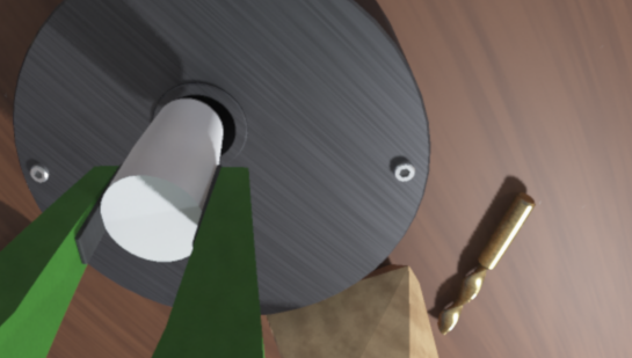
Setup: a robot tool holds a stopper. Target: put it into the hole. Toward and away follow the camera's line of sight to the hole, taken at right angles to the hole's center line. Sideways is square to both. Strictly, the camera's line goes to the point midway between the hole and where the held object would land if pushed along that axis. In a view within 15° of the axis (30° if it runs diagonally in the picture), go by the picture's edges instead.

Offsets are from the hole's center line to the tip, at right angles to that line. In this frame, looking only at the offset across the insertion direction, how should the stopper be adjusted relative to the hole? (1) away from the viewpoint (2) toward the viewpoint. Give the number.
1
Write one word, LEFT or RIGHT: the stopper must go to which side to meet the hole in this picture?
RIGHT
